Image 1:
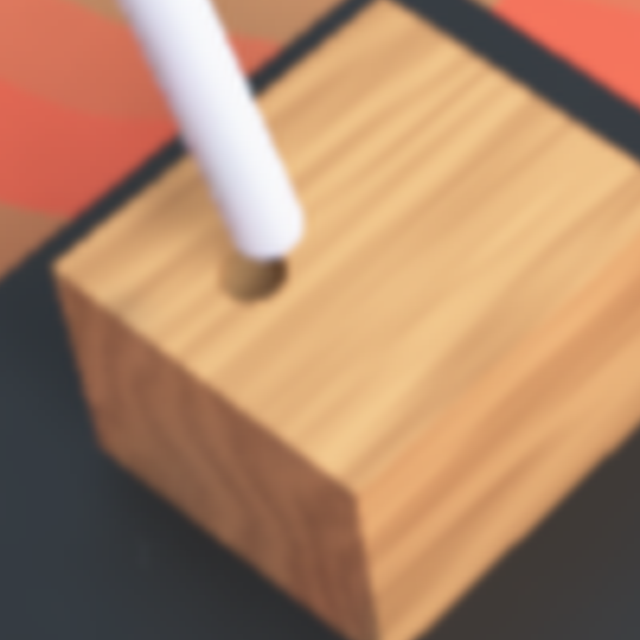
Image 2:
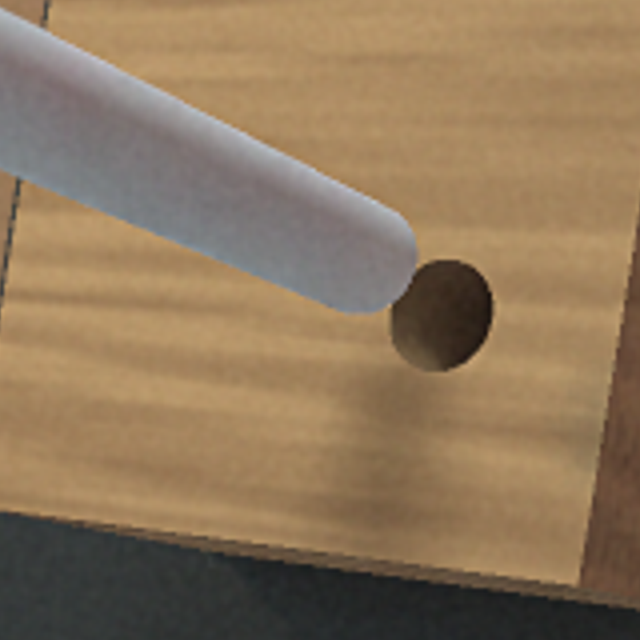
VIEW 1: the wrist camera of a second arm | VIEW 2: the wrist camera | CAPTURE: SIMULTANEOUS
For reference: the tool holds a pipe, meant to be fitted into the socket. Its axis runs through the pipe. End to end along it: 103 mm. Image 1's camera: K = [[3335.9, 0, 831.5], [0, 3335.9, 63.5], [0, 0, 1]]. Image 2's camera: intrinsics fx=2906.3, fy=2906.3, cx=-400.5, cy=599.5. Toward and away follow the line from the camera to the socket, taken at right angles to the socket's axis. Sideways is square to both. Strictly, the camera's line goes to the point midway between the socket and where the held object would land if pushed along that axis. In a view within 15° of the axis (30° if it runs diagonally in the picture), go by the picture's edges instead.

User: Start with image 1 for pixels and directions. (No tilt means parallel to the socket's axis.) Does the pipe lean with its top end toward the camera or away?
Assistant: toward
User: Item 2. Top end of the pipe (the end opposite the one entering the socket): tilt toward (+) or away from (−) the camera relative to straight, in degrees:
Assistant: 6°
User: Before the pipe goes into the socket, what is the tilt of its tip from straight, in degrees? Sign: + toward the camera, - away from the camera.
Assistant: -6°
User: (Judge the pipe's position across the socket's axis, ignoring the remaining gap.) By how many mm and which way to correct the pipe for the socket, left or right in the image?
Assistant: 2.2 mm left
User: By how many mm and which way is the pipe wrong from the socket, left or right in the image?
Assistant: 2.2 mm right
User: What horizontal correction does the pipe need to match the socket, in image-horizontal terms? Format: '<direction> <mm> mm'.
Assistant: left 2.2 mm
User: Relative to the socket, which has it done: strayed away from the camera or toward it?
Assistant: toward
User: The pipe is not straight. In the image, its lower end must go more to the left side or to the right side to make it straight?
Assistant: left
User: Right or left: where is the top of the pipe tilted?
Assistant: left
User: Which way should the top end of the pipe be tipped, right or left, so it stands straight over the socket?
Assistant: It should be tipped right.
